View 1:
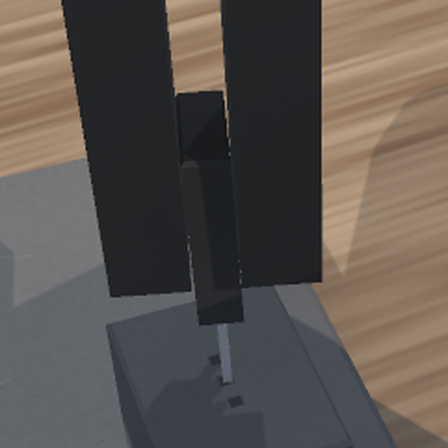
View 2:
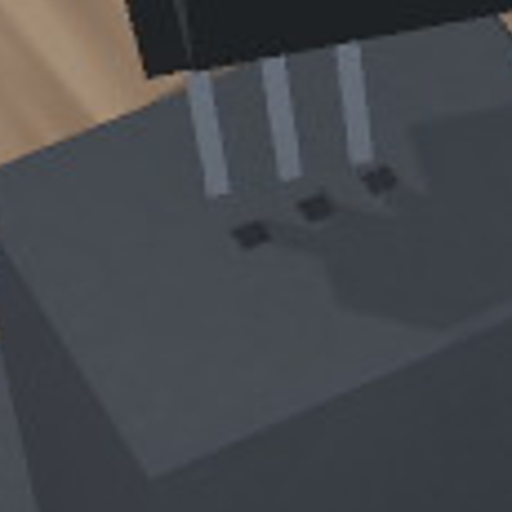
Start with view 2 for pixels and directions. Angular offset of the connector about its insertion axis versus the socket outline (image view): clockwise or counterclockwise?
clockwise

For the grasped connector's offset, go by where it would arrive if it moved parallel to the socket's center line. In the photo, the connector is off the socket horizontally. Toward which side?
The left side

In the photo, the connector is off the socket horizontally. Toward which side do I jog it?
The right side

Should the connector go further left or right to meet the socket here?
right
